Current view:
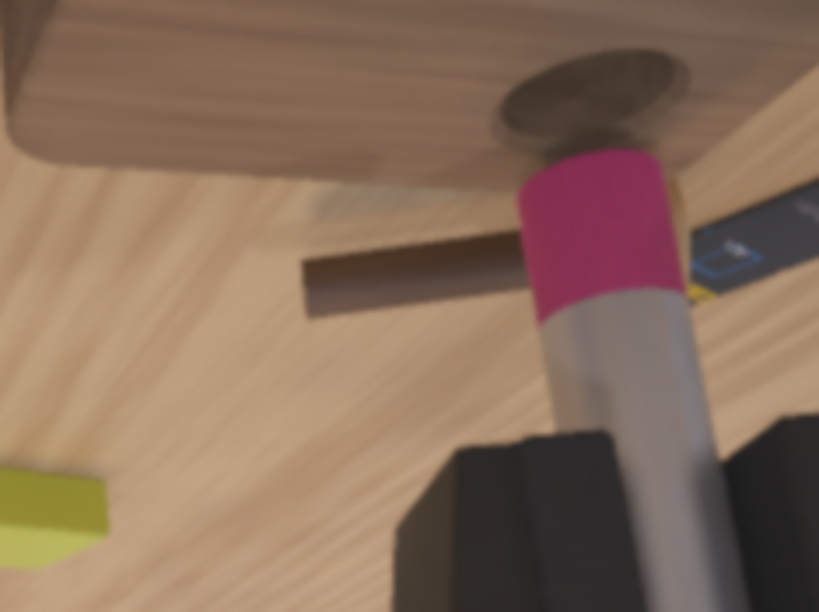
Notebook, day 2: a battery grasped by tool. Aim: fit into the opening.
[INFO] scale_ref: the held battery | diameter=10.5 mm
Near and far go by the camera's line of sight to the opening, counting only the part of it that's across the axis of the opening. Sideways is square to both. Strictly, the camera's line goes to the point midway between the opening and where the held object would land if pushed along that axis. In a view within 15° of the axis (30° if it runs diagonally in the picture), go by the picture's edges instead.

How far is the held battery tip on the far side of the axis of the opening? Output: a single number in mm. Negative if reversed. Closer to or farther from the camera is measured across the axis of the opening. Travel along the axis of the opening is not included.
6
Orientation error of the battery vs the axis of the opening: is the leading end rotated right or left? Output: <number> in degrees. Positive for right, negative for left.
0
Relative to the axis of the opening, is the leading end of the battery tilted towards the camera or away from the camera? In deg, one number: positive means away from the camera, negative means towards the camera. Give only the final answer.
0
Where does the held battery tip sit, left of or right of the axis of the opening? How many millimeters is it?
1 mm left
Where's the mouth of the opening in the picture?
(588, 104)
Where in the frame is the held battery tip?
(587, 181)
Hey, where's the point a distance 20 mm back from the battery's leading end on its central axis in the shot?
(633, 433)
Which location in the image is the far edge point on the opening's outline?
(594, 142)
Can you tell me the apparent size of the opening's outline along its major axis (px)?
182
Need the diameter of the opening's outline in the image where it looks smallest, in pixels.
79
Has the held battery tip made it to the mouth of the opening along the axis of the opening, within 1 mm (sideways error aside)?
No
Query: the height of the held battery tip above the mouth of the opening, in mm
3
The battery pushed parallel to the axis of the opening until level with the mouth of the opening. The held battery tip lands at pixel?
(580, 146)
